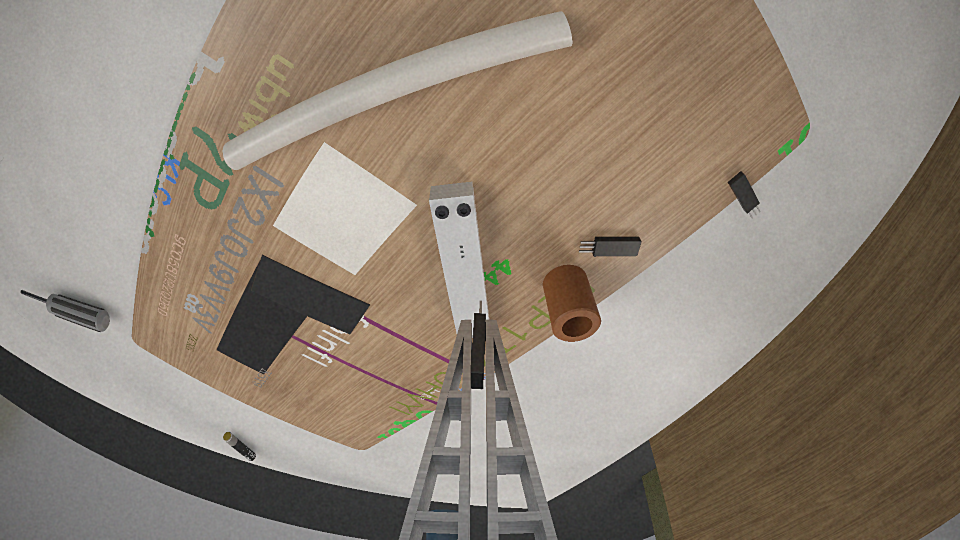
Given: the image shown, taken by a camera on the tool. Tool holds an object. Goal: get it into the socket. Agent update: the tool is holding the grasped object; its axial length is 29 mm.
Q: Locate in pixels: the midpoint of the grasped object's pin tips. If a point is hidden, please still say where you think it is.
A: (480, 306)

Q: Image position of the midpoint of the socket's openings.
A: (462, 251)

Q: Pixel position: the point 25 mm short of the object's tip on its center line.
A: (477, 370)

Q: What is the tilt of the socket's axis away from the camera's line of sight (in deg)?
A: 38.2°

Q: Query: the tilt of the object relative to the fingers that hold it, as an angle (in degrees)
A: 2.4°

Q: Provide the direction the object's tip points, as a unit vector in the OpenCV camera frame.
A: [0.04, -0.65, 0.76]

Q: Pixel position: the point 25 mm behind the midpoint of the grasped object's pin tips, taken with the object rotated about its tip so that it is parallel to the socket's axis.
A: (484, 370)

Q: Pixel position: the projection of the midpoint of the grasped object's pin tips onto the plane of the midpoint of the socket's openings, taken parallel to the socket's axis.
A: (477, 237)

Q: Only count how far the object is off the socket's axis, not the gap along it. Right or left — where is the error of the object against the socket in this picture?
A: Right

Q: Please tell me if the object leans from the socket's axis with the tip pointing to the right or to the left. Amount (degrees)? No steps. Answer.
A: right, 4.3°

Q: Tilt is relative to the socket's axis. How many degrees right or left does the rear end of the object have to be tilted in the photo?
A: 4.3° right.

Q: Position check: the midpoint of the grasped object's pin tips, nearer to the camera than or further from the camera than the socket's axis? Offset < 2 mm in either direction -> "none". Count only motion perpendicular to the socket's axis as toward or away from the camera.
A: nearer

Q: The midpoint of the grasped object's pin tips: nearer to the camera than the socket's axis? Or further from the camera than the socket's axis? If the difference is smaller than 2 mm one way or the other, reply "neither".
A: nearer

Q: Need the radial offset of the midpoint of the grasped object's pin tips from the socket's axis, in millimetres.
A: 9 mm
